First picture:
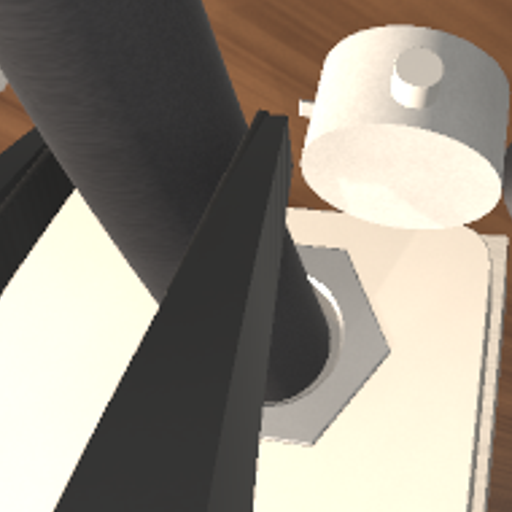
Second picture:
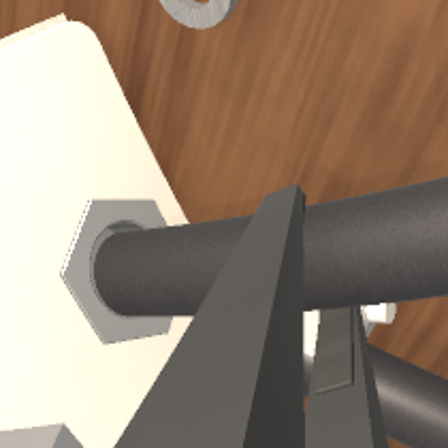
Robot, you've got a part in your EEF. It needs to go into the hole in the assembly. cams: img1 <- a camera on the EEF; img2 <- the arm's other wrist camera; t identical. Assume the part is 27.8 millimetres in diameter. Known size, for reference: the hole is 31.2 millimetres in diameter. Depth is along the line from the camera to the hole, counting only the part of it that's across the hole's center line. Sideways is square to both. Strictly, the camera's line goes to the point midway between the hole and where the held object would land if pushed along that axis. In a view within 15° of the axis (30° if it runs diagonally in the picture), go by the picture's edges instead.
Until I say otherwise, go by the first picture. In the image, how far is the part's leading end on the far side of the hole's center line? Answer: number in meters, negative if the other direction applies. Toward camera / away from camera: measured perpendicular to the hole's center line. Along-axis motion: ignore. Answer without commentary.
-0.0019

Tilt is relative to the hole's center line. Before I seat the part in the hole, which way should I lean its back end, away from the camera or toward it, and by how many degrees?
Toward the camera, by 3 degrees.

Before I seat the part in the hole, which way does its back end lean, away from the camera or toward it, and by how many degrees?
Away from the camera, by 3 degrees.
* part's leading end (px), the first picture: (267, 343)
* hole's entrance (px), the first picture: (269, 335)
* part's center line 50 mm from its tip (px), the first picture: (200, 226)
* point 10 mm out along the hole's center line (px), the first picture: (259, 317)
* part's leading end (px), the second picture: (128, 274)
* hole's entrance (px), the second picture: (130, 269)
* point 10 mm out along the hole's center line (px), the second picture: (151, 269)
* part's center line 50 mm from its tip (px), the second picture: (248, 265)
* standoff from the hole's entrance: 0.0010 m
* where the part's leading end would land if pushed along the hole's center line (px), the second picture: (126, 274)
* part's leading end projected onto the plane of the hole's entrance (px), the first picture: (268, 345)
